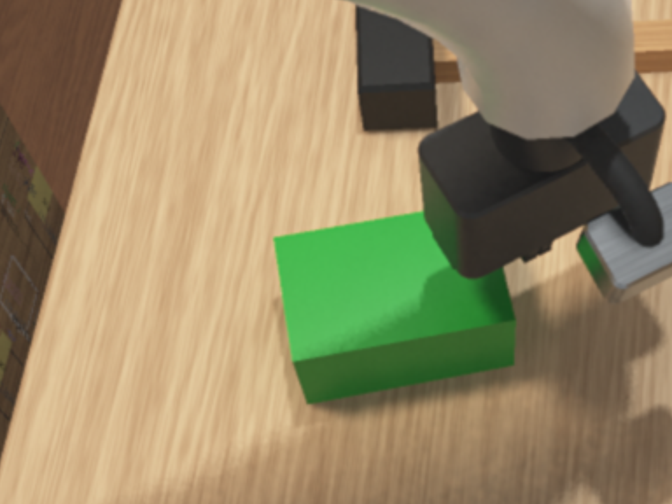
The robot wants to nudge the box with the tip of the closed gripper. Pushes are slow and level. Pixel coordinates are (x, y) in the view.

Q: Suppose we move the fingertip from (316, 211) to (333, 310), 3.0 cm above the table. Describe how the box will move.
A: It slides, and turns counterclockwise by about 30° (seen from above).

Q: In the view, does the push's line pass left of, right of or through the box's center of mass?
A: Left of it

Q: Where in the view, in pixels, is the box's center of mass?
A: (396, 303)
